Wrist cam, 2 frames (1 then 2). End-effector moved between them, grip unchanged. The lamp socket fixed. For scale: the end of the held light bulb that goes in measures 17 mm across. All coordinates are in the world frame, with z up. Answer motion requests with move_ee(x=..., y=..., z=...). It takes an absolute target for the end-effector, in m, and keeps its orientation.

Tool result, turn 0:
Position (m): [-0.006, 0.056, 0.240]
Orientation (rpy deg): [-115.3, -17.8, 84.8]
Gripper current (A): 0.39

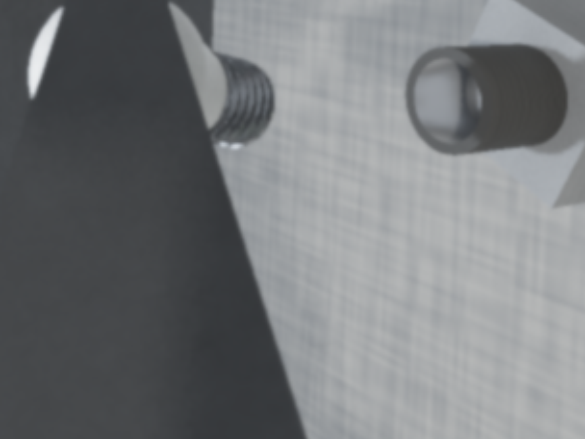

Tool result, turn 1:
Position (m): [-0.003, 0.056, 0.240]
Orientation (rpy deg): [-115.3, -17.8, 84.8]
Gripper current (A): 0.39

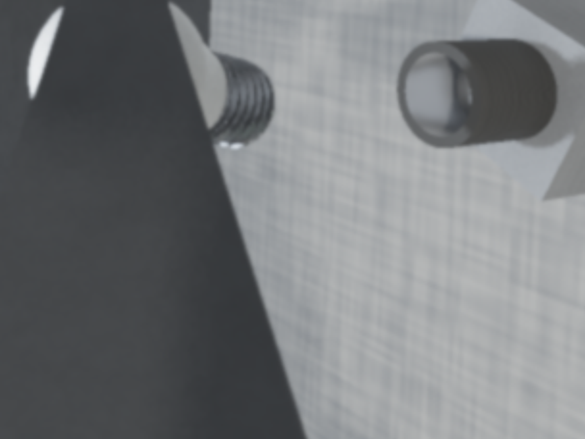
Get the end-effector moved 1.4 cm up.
move_ee(x=-0.003, y=0.056, z=0.254)

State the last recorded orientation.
[-115.3, -17.8, 84.8]
